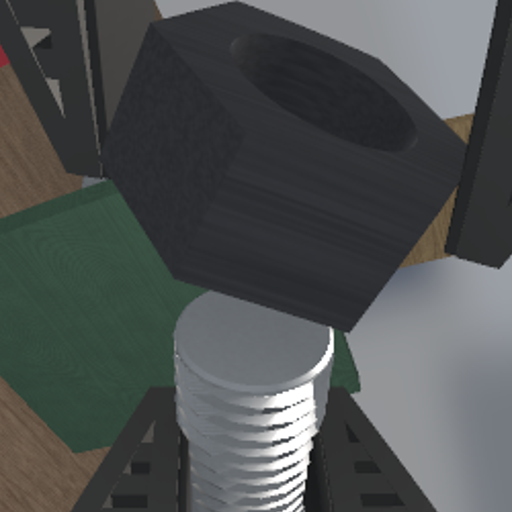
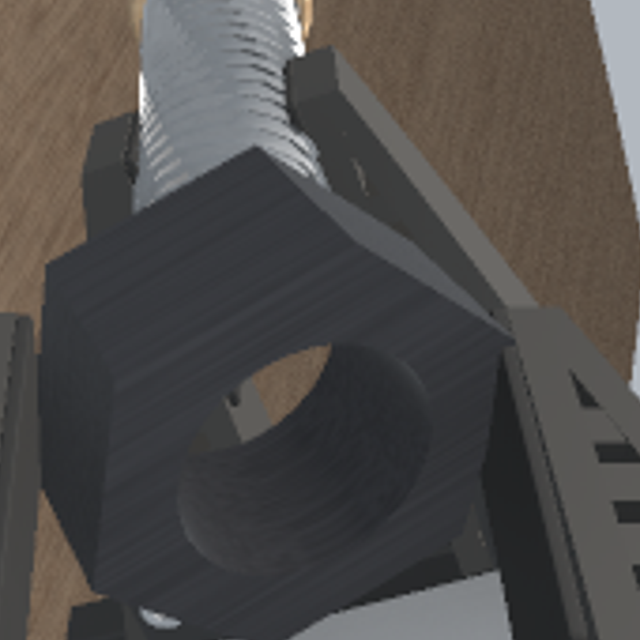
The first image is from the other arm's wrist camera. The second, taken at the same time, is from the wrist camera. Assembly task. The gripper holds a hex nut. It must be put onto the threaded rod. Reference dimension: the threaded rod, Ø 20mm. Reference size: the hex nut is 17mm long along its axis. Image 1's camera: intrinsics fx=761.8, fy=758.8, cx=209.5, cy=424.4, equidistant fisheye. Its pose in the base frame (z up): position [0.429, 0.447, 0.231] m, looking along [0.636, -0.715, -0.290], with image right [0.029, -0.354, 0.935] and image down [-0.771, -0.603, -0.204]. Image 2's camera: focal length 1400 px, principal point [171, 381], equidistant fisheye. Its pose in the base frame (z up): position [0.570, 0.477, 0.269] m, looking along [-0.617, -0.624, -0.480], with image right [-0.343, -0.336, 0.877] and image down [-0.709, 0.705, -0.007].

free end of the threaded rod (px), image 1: [254, 330]
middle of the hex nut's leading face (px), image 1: [257, 211]
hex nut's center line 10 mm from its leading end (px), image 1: [296, 141]
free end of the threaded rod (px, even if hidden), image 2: [235, 284]
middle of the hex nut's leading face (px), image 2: [222, 349]
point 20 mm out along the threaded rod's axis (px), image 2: [243, 432]
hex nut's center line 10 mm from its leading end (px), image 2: [271, 414]
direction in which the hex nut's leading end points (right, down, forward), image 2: [-0.35, -0.52, 0.78]
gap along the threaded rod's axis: 14.2 mm
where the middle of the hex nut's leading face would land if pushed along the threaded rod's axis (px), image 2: [218, 249]
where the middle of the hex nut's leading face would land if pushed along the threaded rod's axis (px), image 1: [252, 306]
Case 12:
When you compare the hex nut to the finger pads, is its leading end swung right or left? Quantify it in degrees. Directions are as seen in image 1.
21° left
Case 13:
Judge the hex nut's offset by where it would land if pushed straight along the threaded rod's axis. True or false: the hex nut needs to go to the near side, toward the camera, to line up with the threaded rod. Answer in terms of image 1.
True
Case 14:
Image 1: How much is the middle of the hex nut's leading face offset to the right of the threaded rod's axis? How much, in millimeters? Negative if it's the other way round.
-0.4
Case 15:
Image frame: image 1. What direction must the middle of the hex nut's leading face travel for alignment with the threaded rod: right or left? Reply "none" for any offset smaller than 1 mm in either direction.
none
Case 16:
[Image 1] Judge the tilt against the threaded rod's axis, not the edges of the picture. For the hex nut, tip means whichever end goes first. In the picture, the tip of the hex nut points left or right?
left
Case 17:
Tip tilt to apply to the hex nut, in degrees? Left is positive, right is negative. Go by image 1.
-22°
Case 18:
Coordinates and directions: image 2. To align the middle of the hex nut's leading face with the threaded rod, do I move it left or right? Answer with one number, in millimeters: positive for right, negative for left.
1.4
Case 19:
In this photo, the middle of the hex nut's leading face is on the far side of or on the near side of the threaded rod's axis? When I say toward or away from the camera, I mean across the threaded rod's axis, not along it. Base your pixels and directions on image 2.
near side
